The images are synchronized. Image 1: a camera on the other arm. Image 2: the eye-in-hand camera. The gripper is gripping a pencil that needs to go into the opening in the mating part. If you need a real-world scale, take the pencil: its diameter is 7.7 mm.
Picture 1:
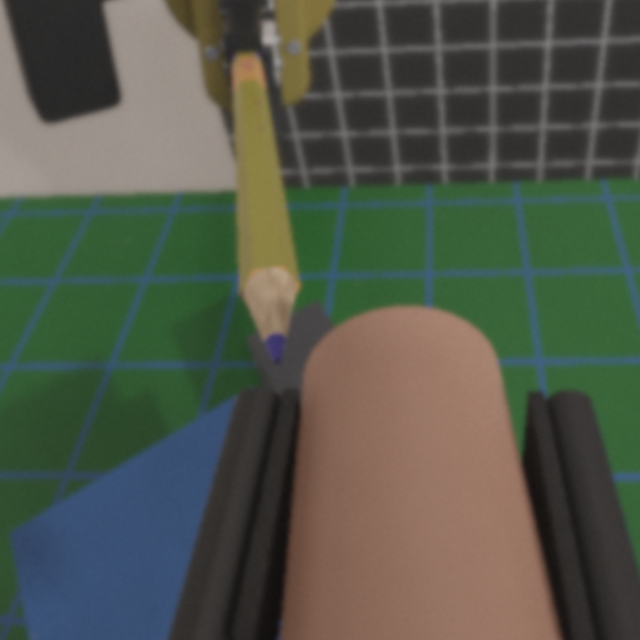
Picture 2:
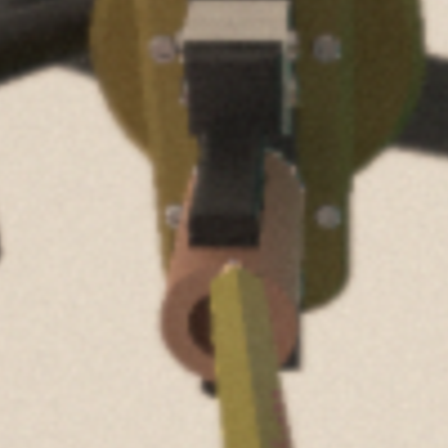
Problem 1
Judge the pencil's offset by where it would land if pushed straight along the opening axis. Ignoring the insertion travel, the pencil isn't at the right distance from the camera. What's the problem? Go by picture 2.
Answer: It's too close to the camera.
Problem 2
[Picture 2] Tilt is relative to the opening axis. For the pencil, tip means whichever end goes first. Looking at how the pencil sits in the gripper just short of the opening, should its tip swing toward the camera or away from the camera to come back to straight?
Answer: Its tip should swing 11° toward the camera.
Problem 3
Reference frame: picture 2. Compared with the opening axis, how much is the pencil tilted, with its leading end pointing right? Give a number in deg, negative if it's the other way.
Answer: -5
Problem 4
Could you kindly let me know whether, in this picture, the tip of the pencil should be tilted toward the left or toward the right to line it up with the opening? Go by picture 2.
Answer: The tip should be tilted toward the right.
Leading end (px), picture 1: (277, 361)
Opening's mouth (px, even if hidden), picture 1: (401, 382)
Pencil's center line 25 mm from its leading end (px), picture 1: (265, 246)
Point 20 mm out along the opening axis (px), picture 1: (392, 259)
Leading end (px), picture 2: (232, 261)
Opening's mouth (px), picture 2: (228, 326)
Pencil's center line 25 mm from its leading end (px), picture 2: (240, 324)
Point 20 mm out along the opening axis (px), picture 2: (217, 403)
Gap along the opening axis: 5.4 mm
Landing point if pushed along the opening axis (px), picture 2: (235, 243)
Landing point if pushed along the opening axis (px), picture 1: (272, 400)
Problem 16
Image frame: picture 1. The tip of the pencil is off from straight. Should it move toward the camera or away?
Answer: away
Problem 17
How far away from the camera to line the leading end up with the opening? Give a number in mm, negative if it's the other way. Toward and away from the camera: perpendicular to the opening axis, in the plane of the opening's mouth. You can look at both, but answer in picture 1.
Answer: -2.6
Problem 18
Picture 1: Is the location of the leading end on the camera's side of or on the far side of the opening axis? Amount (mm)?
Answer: 2.6 mm to the far side
